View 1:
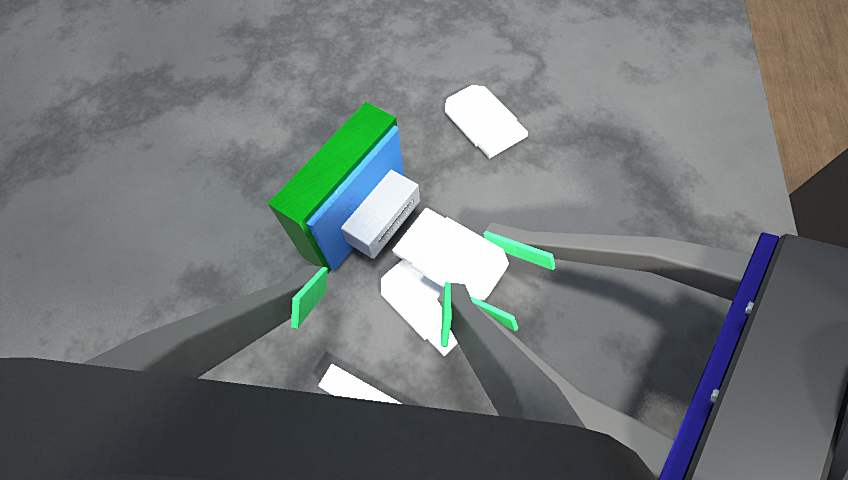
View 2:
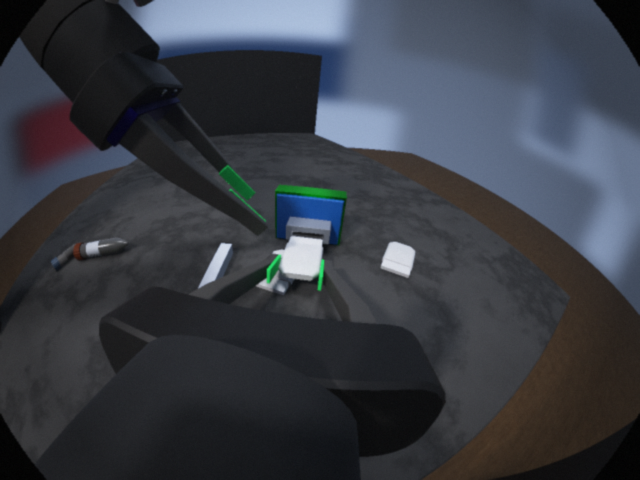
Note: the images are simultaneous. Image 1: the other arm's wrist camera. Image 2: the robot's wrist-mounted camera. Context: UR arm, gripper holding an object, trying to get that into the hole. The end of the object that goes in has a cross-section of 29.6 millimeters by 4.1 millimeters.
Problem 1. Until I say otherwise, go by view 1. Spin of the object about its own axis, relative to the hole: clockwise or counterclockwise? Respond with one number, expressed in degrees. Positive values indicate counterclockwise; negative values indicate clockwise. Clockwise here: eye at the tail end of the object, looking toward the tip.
0
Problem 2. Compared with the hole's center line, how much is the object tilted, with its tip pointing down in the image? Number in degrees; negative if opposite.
0
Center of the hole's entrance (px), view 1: (396, 221)
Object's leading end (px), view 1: (409, 230)
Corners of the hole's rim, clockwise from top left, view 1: (412, 198), (413, 203), (379, 245), (377, 241)
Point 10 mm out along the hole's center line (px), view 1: (412, 231)
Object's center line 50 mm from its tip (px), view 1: (494, 280)
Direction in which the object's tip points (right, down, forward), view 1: [-0.82, -0.49, 0.29]
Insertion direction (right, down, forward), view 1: [-0.82, -0.49, 0.28]
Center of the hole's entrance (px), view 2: (307, 234)
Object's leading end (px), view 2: (306, 239)
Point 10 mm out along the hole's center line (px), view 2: (306, 240)
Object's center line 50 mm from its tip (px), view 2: (297, 275)
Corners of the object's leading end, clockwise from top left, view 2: (290, 236), (322, 239), (322, 243), (290, 239)
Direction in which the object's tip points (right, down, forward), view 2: [0.08, -0.54, 0.84]
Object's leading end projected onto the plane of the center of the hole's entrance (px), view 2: (307, 234)
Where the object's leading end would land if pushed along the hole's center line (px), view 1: (396, 221)
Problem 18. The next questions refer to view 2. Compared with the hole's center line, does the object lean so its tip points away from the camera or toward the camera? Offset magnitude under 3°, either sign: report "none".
none
